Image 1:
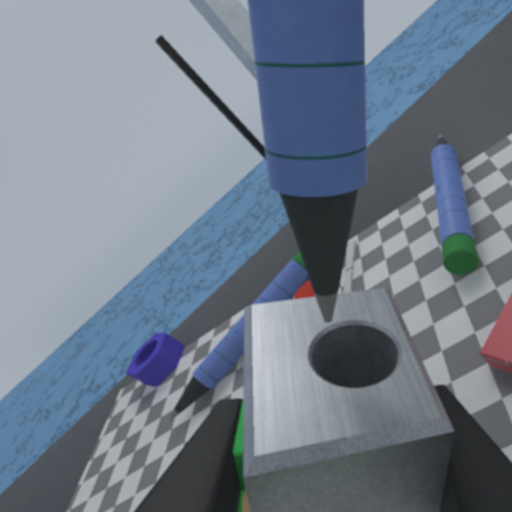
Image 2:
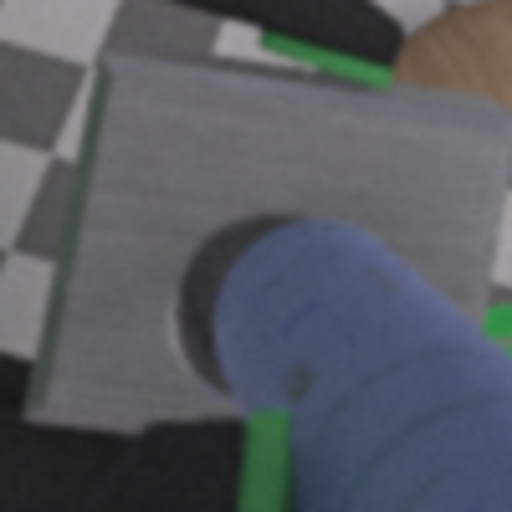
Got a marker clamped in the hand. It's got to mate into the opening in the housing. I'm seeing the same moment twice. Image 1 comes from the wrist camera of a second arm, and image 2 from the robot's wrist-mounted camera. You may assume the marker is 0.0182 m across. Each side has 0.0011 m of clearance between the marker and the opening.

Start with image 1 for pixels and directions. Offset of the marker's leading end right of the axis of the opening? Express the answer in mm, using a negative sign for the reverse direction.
-6.1
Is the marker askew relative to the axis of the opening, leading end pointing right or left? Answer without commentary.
right
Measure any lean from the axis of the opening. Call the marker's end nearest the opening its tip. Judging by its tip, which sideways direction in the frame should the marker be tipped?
Left
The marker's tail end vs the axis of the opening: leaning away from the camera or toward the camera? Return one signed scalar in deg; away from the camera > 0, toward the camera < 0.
5
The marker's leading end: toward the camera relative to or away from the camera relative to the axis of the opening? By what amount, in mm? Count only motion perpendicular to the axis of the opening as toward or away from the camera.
toward, 1.1 mm
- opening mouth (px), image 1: [355, 351]
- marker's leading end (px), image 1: [328, 320]
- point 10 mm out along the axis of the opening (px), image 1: [355, 318]
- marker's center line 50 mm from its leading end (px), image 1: [312, 79]
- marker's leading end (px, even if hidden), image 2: [278, 269]
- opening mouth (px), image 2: [268, 310]
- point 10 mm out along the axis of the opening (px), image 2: [268, 326]
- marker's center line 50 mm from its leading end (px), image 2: [340, 355]
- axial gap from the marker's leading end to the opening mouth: 10.7 mm
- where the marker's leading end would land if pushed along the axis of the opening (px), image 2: [278, 255]
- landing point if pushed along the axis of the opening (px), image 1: [329, 355]
